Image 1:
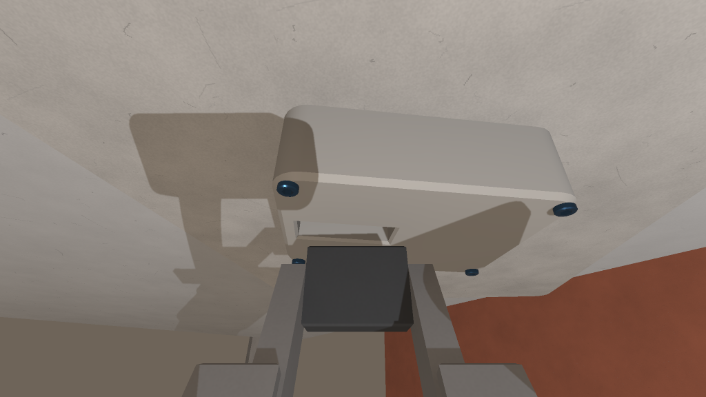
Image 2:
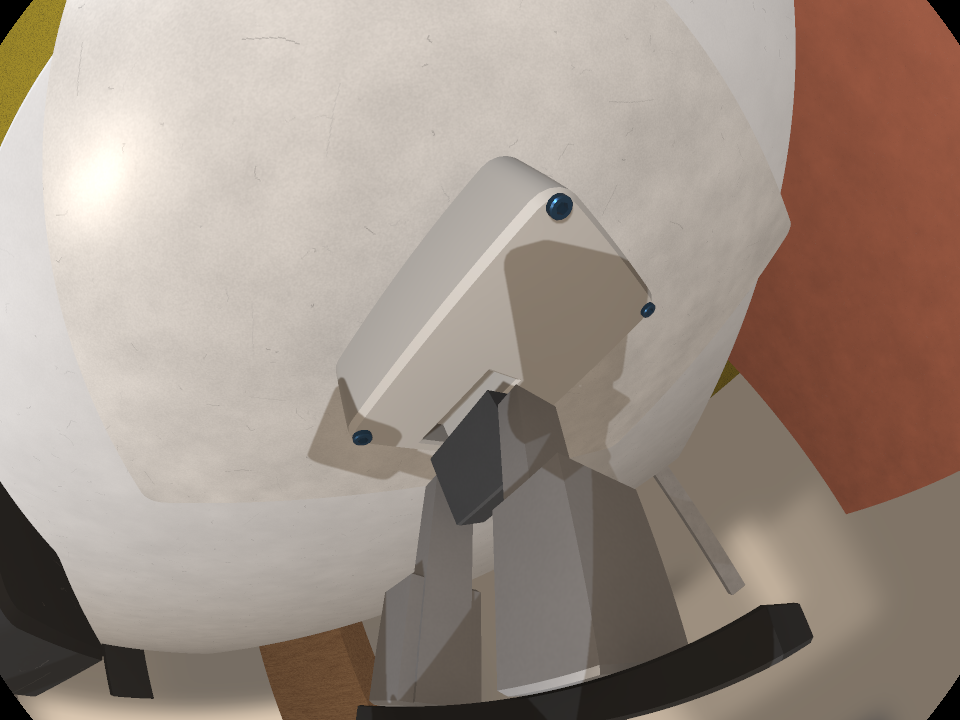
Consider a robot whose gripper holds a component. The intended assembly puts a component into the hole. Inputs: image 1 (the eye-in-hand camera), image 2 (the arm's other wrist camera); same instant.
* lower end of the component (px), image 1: (356, 251)
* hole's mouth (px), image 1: (345, 233)
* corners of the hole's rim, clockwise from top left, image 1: (296, 222), (396, 228), (388, 243), (298, 238)
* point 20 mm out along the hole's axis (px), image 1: (343, 284)
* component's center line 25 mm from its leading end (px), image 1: (357, 327)
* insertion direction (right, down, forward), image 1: [0.02, -0.86, 0.51]
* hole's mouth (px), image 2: (468, 412)
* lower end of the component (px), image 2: (469, 427)
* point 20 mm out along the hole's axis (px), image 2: (492, 460)
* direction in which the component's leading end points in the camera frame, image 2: [-0.39, -0.67, 0.64]
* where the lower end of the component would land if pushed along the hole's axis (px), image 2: (457, 401)
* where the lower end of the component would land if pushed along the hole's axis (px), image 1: (357, 224)

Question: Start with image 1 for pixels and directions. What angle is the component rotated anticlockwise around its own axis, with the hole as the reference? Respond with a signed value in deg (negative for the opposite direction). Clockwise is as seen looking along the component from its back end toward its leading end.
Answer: 6

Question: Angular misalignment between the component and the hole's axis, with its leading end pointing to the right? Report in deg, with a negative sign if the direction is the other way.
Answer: -1

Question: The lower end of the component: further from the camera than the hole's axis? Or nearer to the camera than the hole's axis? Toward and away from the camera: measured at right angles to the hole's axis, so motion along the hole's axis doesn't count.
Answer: nearer

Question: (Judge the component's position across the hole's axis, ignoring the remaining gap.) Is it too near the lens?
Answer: Yes

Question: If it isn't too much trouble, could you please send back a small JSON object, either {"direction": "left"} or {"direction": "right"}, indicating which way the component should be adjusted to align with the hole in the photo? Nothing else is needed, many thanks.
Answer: {"direction": "left"}

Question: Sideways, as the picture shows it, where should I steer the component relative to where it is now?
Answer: Further left

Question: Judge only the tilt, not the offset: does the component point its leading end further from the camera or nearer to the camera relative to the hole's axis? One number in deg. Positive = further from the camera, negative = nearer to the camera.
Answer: 2

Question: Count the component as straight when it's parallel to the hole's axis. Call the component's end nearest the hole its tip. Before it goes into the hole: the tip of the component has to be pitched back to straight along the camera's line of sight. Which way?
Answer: Toward the lens
